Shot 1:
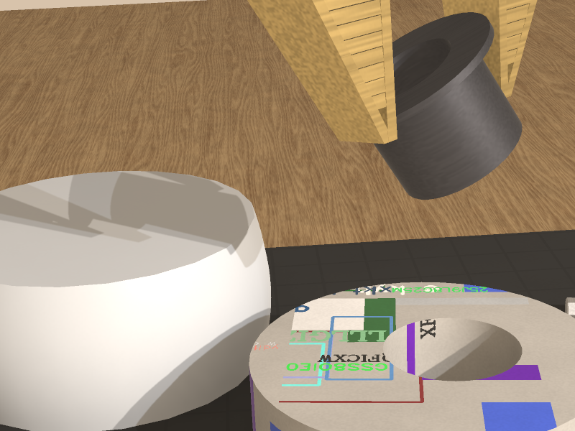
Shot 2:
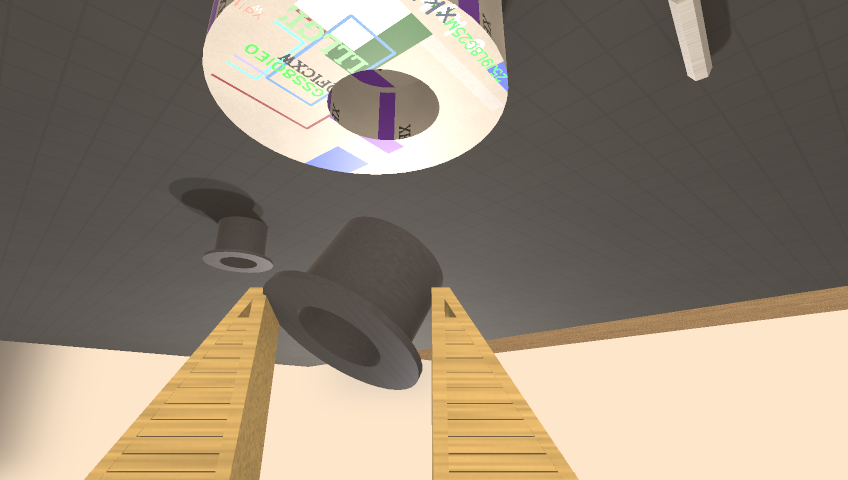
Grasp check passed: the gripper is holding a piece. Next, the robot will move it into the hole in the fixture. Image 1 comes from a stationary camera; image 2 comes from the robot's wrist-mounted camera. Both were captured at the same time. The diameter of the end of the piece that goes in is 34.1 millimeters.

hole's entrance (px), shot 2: (383, 108)
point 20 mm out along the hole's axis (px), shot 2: (381, 160)
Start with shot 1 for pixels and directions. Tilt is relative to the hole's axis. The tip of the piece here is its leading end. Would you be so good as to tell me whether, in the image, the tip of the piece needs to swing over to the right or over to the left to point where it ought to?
It needs to swing 29° over to the left.
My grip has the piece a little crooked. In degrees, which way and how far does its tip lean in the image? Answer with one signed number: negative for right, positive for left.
-29°
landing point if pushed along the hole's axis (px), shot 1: (460, 343)
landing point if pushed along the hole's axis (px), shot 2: (394, 108)
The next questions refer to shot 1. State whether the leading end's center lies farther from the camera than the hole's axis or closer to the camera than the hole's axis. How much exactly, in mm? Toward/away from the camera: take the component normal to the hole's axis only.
farther, 3 mm
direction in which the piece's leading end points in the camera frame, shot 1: [0.55, 0.74, 0.39]
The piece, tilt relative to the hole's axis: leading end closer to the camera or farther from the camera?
farther
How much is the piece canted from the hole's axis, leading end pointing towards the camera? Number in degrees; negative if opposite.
-12
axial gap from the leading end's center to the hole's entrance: 54 mm
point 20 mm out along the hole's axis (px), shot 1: (452, 280)
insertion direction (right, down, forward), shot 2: [0.00, -0.93, 0.37]
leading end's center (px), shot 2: (390, 260)
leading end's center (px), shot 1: (462, 155)
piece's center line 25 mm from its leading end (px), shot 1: (412, 78)
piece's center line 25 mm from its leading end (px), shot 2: (344, 328)
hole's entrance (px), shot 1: (452, 347)
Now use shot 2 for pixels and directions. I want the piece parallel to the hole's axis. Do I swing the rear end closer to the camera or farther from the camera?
farther
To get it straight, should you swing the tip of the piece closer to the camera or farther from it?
closer
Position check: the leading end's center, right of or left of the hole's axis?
right
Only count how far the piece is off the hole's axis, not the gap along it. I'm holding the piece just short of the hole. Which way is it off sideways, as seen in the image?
Right.
